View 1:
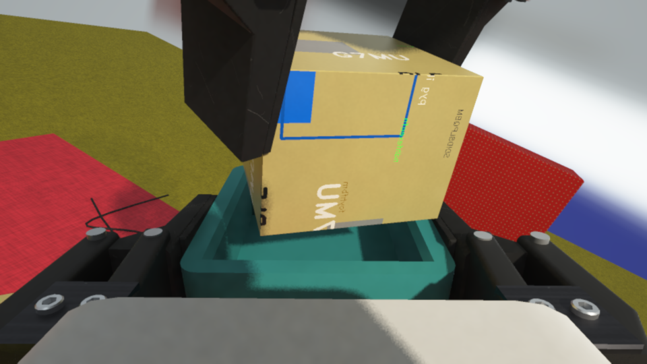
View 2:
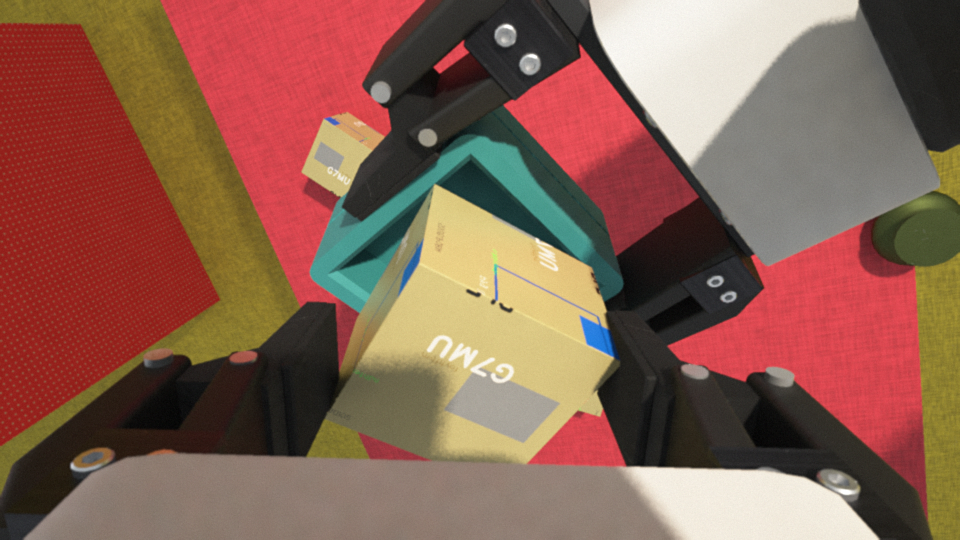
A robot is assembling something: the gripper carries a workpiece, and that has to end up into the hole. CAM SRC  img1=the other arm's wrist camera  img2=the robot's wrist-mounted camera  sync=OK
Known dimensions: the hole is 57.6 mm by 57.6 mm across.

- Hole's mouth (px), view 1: (318, 205)
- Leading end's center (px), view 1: (327, 179)
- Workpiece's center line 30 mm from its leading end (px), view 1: (339, 84)
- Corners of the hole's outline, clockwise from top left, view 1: (248, 171), (388, 173), (424, 257), (210, 255)
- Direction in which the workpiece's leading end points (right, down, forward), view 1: [-0.11, 0.86, 0.50]
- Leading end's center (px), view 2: (470, 293)
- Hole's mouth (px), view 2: (466, 280)
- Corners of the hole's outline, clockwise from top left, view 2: (335, 275), (470, 162), (597, 285), (463, 366)
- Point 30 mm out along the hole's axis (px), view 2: (463, 352)
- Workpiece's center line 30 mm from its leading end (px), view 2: (468, 363)
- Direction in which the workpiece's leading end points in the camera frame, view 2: [0.01, -0.52, 0.85]
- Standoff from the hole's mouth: 12.0 mm
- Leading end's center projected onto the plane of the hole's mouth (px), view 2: (471, 267)
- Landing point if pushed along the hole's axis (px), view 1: (326, 212)
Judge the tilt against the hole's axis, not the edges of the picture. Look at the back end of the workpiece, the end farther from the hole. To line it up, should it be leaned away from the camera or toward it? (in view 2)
Away
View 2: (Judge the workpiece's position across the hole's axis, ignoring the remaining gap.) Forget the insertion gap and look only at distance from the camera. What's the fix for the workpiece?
Move it away from the camera.
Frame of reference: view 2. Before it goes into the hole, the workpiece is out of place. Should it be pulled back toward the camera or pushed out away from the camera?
Pushed out
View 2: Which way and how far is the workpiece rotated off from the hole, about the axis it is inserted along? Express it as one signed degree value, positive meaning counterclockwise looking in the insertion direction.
+17°
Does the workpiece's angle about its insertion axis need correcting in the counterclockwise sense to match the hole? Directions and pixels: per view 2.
No.
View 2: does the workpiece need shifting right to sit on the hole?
no
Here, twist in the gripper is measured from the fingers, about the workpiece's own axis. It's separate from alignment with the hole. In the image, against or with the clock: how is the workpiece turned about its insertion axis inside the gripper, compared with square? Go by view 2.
with the clock
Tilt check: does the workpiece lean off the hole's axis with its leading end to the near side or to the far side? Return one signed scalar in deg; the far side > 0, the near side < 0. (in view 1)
6
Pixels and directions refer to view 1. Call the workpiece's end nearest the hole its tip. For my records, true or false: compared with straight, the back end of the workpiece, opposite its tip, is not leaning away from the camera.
True
